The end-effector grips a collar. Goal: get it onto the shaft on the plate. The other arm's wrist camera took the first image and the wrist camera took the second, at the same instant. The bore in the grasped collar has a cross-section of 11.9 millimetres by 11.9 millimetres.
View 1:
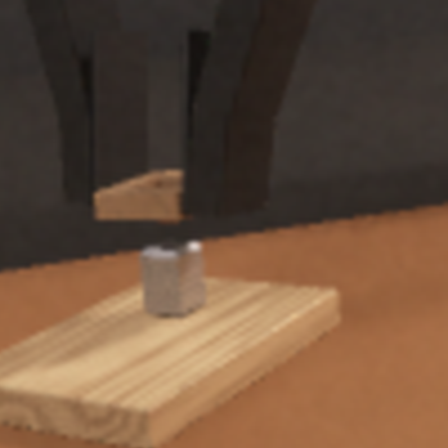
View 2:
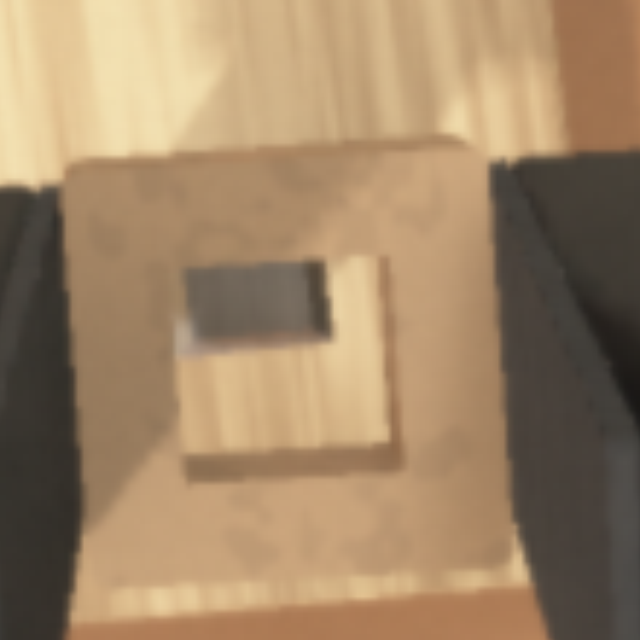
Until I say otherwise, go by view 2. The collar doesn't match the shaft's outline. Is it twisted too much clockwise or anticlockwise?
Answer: clockwise
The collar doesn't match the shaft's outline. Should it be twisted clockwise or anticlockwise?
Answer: anticlockwise
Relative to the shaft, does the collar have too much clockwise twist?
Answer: Yes.
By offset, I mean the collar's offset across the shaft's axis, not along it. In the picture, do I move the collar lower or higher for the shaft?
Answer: Move it higher in the picture.
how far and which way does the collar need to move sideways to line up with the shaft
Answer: 2 mm left
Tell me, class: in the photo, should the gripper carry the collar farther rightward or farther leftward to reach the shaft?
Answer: It should carry it farther leftward.
